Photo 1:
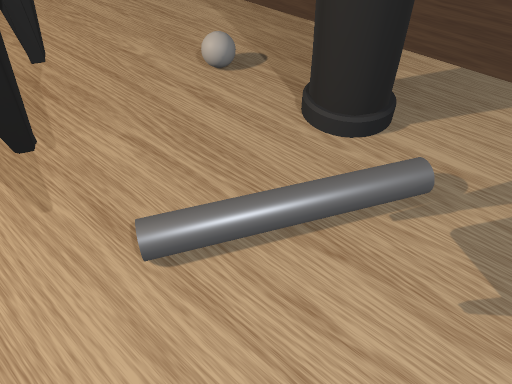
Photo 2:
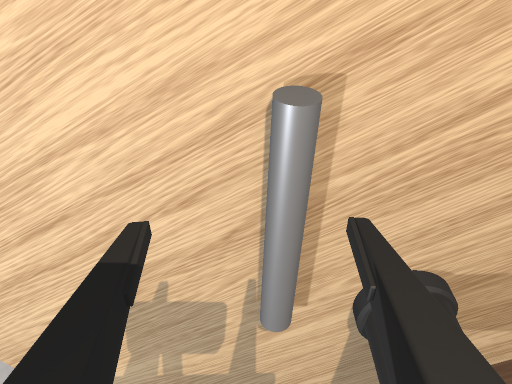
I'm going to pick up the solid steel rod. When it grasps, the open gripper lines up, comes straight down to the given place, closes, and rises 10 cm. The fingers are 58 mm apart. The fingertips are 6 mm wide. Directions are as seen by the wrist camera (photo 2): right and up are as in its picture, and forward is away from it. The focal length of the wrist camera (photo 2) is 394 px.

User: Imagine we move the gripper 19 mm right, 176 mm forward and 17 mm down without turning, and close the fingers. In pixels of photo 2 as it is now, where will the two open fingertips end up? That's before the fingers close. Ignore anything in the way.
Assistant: (239, 228) and (317, 227)

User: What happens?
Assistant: It's held firmly, and lifts cleanly.
